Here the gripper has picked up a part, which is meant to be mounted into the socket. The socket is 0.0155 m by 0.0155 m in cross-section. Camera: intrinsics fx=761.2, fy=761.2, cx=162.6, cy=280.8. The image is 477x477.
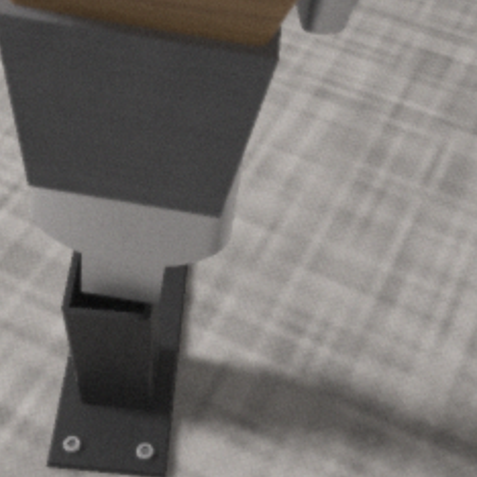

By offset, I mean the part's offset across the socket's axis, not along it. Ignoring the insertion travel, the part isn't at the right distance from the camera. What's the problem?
It's too close to the camera.
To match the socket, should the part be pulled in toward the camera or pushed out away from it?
Pushed out
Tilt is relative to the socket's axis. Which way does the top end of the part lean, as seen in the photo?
Right
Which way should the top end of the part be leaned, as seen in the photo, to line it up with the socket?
Left
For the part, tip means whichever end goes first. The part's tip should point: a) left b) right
b
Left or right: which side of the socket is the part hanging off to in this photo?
right
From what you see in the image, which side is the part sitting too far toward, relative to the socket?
The right
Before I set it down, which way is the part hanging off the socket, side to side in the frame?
Right
